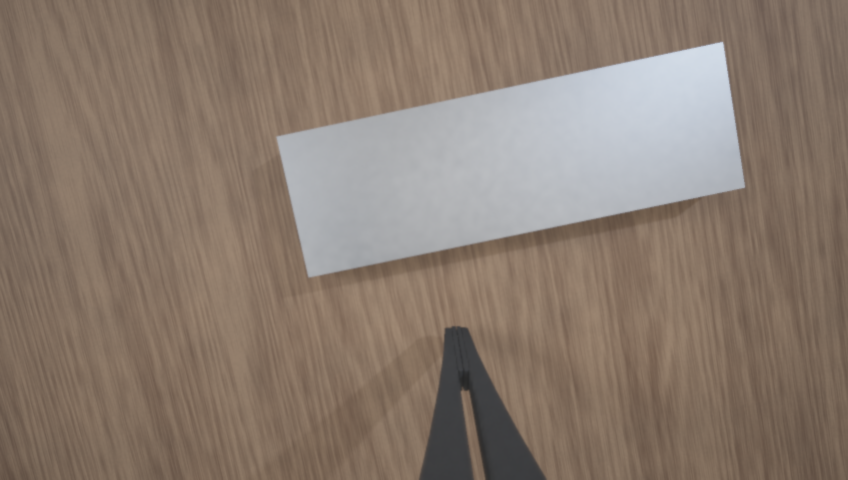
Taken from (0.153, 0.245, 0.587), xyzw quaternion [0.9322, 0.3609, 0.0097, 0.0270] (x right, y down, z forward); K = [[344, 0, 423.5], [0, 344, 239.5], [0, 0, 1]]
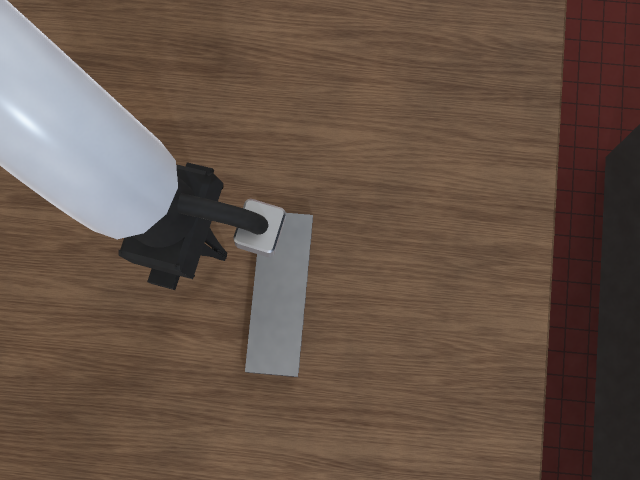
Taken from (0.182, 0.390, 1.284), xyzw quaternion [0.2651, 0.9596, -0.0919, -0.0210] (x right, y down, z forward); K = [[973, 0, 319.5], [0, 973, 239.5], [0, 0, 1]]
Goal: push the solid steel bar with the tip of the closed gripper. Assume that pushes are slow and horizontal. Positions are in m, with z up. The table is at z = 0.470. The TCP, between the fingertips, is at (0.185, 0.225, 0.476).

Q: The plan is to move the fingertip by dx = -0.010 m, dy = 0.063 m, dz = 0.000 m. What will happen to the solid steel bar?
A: It slides, and turns counterclockwise by about 15° (seen from above).
